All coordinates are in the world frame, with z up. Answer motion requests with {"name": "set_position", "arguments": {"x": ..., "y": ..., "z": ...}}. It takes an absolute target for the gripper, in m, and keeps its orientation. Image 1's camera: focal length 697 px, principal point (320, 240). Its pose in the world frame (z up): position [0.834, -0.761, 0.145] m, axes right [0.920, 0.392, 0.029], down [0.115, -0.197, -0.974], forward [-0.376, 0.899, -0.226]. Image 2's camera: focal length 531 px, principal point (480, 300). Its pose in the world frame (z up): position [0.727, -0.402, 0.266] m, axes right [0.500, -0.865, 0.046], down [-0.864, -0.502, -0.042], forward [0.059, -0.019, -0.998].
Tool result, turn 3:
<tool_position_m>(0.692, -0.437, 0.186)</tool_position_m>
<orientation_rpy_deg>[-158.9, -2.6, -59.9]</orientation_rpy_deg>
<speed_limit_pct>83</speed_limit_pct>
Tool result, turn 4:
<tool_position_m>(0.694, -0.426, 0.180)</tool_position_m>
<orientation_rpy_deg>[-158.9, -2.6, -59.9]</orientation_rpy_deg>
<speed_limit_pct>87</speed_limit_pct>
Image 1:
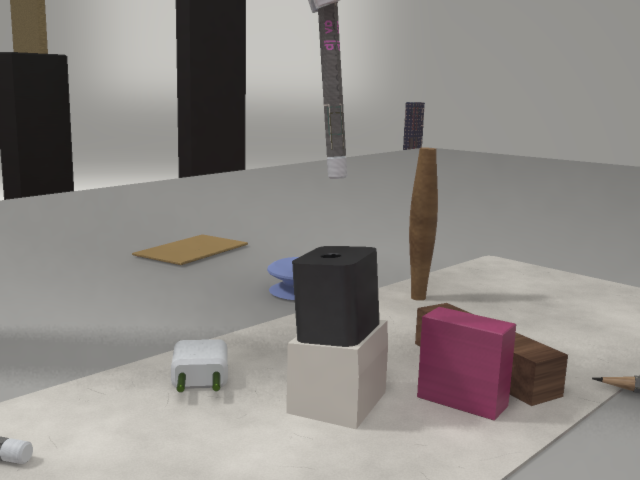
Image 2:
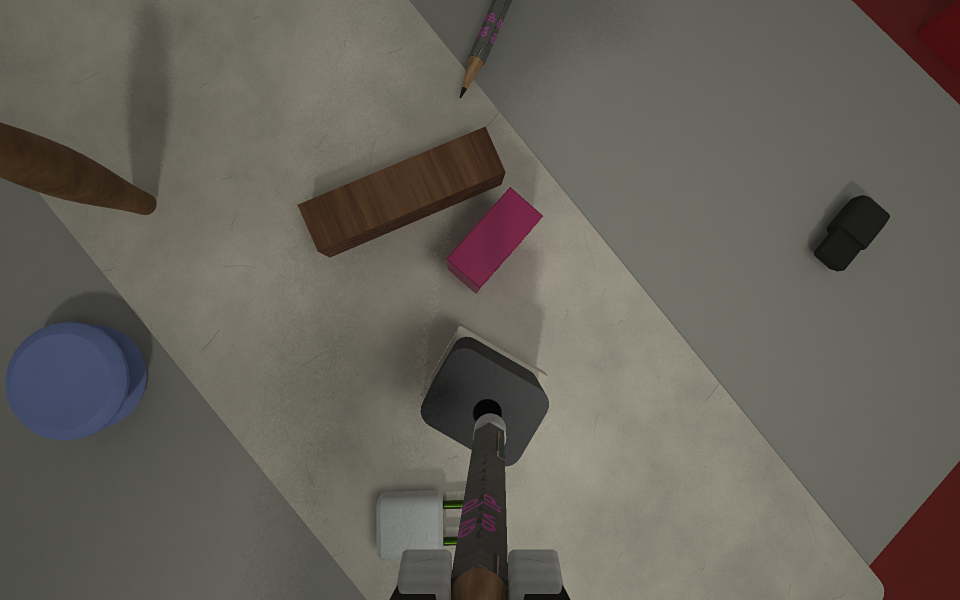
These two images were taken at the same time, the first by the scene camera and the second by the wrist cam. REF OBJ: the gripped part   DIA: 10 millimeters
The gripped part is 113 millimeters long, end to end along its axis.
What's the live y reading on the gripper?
-0.426
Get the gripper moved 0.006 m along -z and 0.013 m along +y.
{"name": "set_position", "arguments": {"x": 0.694, "y": -0.413, "z": 0.174}}
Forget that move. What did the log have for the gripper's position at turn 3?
(0.692, -0.437, 0.186)
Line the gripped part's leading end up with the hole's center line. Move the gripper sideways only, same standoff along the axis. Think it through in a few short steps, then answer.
Now at (0.694, -0.426, 0.180)
Move by (-0.005, -0.003, 0.000)
x: 0.694 - 0.005 = 0.689
y: -0.426 - 0.003 = -0.429
z: 0.180 + 0.000 = 0.180
Final answer: {"name": "set_position", "arguments": {"x": 0.689, "y": -0.429, "z": 0.180}}
